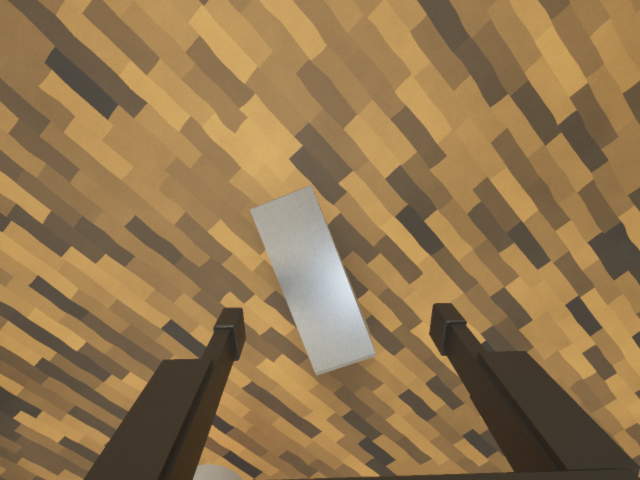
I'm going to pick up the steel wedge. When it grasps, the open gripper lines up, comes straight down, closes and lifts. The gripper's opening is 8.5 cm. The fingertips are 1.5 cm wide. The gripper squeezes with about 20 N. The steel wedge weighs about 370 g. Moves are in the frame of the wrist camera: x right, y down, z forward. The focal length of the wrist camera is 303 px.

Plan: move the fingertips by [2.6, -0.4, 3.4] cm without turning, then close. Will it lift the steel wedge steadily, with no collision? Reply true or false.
false

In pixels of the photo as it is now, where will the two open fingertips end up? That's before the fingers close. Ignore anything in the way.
[305, 300] and [454, 296]
